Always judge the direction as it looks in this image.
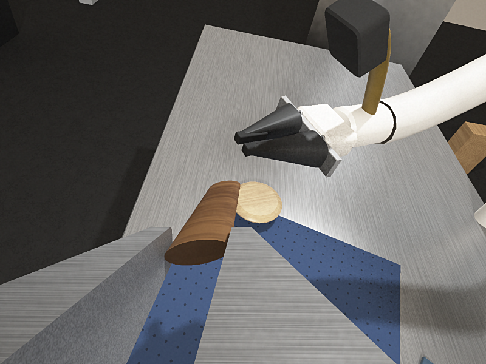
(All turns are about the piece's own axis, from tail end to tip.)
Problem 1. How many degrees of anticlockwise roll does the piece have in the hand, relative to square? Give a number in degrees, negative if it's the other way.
9
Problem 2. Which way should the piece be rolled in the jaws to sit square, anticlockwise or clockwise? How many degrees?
clockwise, 9°
